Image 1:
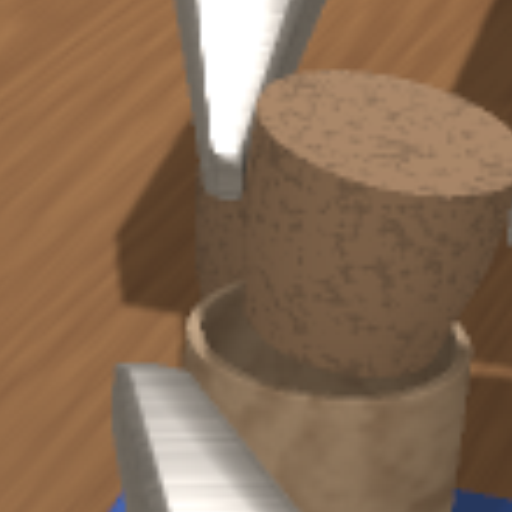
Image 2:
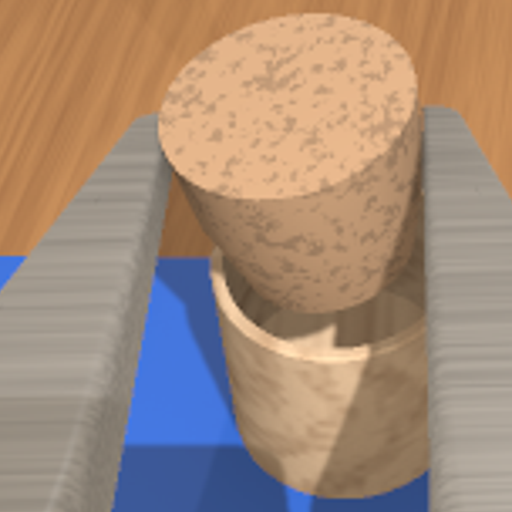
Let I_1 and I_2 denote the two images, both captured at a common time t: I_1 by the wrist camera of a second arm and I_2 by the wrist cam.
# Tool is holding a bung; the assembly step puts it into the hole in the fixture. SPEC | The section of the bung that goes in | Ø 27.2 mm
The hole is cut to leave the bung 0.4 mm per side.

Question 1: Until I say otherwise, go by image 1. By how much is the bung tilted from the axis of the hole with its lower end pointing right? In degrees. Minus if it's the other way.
-7.5

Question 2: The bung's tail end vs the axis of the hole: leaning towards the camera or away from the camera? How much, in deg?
Towards, 1.2°

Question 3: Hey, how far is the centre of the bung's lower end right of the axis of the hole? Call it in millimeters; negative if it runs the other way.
1

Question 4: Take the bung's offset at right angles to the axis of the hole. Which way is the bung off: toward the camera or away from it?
Toward the camera, 1 mm.

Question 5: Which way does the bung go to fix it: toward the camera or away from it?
Away from the camera, 1 mm.
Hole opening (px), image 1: (328, 333)
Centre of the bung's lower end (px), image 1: (340, 325)
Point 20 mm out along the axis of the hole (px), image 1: (346, 168)
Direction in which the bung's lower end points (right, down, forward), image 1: [-0.13, 0.86, 0.48]
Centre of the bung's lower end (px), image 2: (328, 241)
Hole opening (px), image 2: (338, 253)
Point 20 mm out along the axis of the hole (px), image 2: (329, 139)
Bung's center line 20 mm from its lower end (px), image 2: (294, 126)
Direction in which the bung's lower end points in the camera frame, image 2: [0.13, 0.73, 0.67]
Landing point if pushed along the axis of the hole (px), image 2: (328, 249)
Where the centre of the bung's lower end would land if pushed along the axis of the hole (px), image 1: (339, 338)
